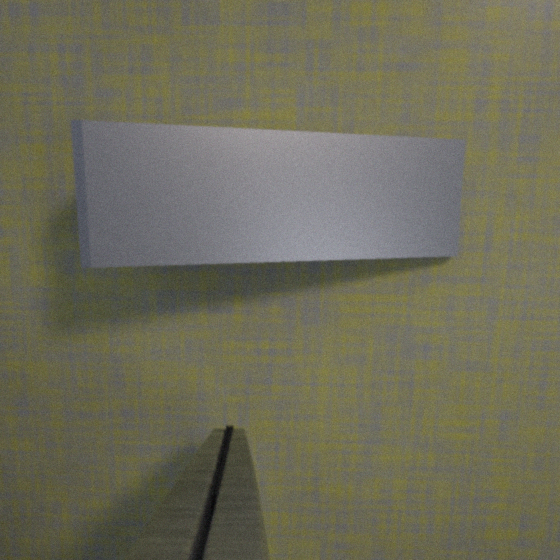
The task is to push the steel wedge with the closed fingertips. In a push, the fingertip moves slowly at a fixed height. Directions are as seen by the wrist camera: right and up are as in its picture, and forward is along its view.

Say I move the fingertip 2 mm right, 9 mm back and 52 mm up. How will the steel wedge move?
It slides along with almost no turn.

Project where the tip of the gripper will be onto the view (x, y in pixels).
[237, 234]
